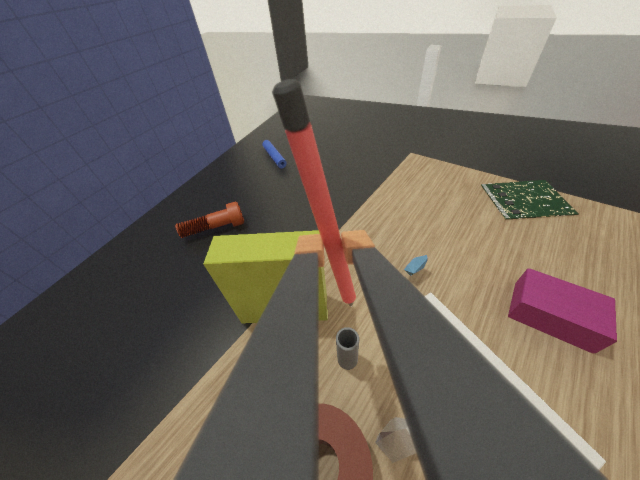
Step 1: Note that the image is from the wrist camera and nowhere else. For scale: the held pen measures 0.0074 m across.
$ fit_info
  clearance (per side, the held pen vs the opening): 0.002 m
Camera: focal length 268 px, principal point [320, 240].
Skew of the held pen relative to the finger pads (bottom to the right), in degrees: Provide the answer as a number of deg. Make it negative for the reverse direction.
9
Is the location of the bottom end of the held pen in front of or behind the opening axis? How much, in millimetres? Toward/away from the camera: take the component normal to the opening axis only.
Behind, 6.7 mm
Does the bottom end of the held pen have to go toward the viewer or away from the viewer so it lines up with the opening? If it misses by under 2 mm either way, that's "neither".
Toward
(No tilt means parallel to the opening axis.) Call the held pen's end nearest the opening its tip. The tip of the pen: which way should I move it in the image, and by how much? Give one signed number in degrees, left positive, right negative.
9°
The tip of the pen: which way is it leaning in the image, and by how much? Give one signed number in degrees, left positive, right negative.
-9°
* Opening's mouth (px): [347, 338]
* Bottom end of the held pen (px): [351, 306]
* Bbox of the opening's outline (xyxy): [338, 329, 357, 347]
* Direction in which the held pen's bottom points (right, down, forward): [0.23, 0.66, 0.71]
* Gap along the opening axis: 26.7 mm
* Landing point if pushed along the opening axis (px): [351, 327]
